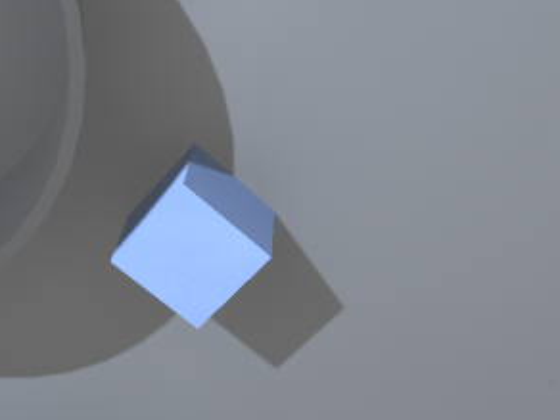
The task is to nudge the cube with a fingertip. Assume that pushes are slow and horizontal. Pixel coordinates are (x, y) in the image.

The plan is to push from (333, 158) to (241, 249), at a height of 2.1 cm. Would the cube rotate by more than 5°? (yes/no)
yes
